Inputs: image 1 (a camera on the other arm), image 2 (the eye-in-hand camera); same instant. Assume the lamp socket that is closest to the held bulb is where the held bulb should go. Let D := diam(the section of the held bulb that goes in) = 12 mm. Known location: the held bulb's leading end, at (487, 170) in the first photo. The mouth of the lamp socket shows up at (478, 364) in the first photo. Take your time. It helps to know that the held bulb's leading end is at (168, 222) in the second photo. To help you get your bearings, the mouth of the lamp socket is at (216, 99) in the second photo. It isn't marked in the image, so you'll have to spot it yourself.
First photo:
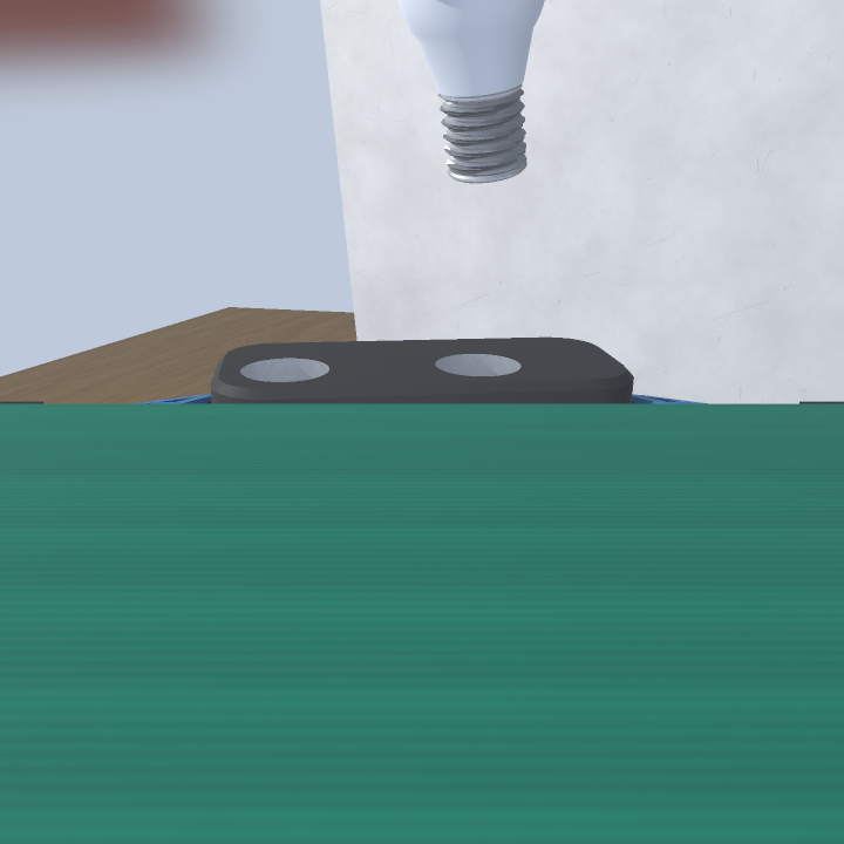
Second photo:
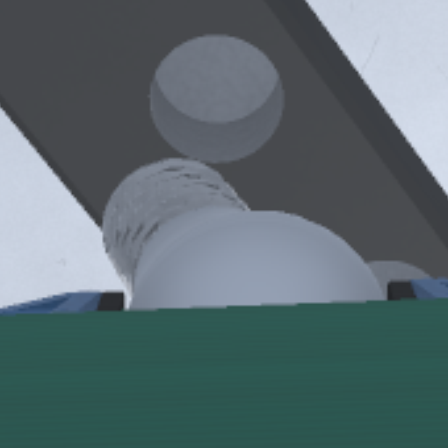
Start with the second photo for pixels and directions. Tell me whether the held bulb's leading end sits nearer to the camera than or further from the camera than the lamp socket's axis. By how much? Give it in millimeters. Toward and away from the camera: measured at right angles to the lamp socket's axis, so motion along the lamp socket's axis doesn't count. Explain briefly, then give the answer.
The second photo: leading end at (168, 222), lamp socket at (216, 99)
The first photo: leading end at (487, 170), lamp socket at (478, 364)
Let g be the gap along the axis, d the offset away from the second photo's camera, and s the offset to the right in the second photo
s ≈ -3.9 mm
In the second photo it looks 10.3 mm out along the axis: 0.32 g + 0.95 d + 0.03 s = 10.3
In the first photo it looks 28.4 mm out along the axis: 0.96 g + 0.12 d - 0.23 s = 28.4
Solving: g = 28.5 mm, d = 1.4 mm
Answer: further, 1.4 mm
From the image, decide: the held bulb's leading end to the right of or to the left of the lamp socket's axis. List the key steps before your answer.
Leading end at (168, 222), lamp socket at (216, 99)
Gap along the axis ≈ 28.3 mm
Pushed straight in, it lands at (176, 112)
Its miss has a component of 40.0 px to the left
Scale that way ≈ 10.27 px/mm
Offset = 40.0 / 10.27 = 3.9 mm
Answer: left
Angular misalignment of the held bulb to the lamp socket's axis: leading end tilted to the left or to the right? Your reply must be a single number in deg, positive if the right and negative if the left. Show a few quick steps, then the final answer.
Leading end at (168, 222)
10 mm back along its center line: (201, 268)
If it were straight, that would be at (164, 270)
The difference has a component of 36.8 px to the right
At about 12.66 px/mm, that's 36.8 / 12.66 = 2.9 mm
Its back end leans asin(2.9 / 10) = 17° that way, so its leading end points to the left
Answer: -17
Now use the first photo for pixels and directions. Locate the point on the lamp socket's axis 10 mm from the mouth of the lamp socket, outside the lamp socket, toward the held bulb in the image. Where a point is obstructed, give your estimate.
(480, 299)
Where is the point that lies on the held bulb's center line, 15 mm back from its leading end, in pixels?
(478, 61)
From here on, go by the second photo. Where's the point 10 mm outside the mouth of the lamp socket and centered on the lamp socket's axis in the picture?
(216, 134)
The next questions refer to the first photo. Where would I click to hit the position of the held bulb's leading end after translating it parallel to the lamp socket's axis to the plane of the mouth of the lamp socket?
(480, 357)
